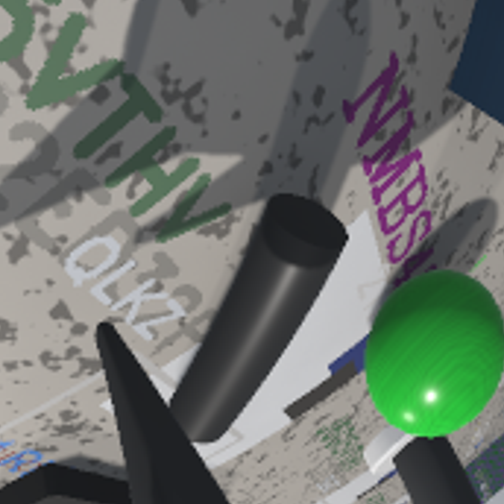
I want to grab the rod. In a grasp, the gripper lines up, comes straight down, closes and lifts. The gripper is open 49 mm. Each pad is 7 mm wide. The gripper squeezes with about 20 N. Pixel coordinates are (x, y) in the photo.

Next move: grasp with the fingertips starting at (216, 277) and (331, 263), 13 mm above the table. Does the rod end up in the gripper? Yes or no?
Yes
